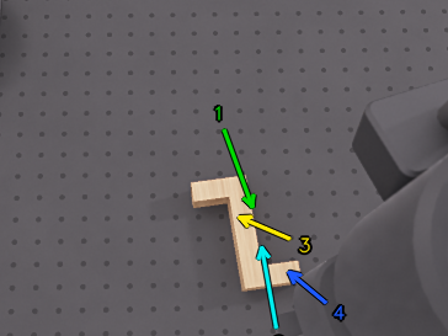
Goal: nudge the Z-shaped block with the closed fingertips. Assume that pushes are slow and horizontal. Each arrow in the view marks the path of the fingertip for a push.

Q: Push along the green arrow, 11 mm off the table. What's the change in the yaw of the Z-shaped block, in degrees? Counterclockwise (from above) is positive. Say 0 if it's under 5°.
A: -6
